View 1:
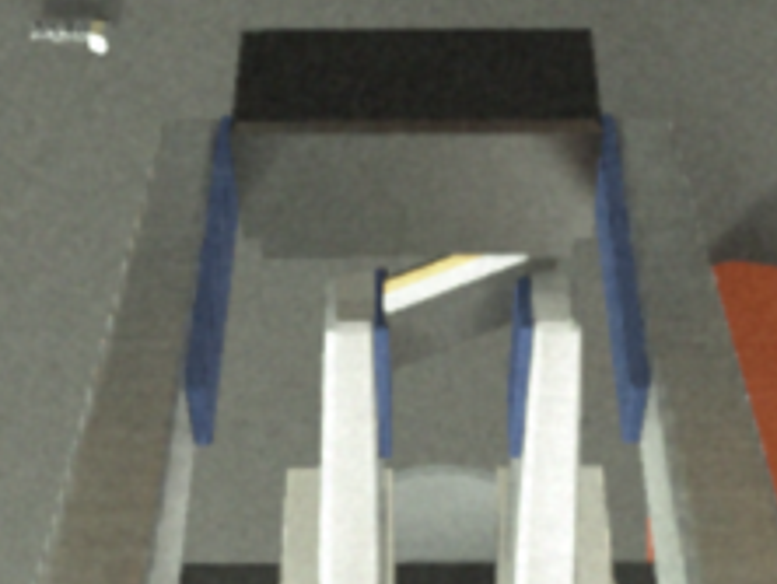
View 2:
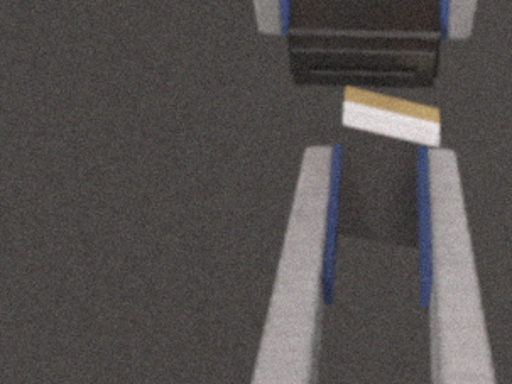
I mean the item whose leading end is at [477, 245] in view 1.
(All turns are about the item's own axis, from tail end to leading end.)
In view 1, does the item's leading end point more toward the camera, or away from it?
toward
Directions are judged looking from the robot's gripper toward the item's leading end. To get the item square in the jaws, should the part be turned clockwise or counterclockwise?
counterclockwise
